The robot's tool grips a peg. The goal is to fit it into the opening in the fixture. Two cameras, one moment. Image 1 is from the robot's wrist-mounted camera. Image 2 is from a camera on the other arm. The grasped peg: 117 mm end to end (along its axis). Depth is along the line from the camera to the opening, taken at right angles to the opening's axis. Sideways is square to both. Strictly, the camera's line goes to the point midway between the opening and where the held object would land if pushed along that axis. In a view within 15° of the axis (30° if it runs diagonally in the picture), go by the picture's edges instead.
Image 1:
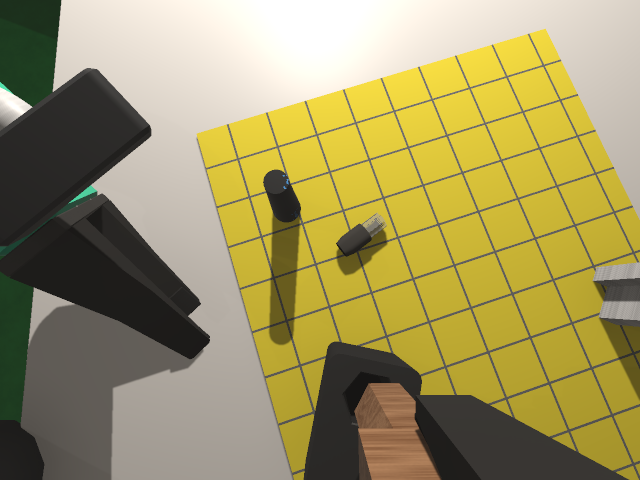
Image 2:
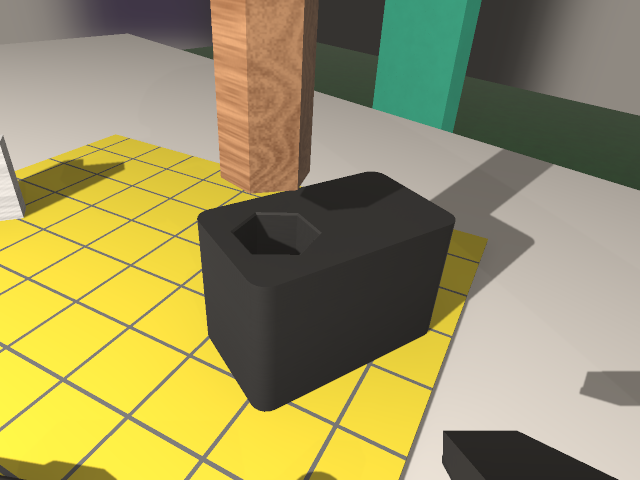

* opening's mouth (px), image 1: (370, 400)
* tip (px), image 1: (384, 411)
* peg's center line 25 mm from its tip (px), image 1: (395, 430)
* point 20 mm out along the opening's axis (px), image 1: (376, 412)
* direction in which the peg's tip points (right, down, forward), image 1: [0.00, 0.17, 0.99]
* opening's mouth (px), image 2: (276, 232)
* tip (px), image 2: (266, 174)
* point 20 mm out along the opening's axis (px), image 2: (276, 179)
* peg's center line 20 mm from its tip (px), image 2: (266, 113)
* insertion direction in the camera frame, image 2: [-0.06, 0.85, 0.53]
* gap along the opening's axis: 20 mm
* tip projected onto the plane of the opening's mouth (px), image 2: (266, 228)
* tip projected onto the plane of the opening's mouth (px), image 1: (378, 398)

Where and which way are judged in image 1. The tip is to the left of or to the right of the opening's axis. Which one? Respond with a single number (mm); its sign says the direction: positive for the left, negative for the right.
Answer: -4

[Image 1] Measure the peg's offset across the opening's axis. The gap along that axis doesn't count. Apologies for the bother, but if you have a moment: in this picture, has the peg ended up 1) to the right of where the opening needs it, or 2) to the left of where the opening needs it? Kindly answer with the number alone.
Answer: 1

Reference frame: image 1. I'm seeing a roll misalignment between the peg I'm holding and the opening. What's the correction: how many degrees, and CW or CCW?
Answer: 12° CW

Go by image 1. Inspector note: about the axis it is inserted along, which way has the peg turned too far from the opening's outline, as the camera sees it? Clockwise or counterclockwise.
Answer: counterclockwise

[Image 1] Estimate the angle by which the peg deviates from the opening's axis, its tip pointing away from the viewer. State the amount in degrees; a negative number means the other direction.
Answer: 0
